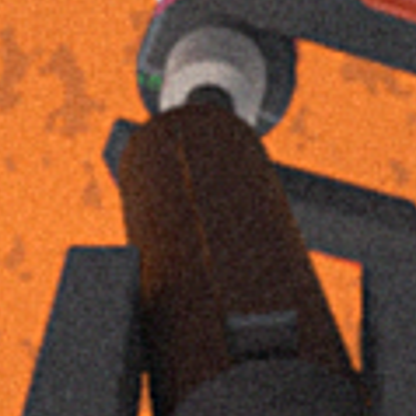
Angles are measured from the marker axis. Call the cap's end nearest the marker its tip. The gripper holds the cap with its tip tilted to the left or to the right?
The tip is tilted to the left.

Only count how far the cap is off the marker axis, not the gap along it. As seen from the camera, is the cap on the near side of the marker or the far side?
far

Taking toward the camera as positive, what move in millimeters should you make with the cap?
1.1 mm
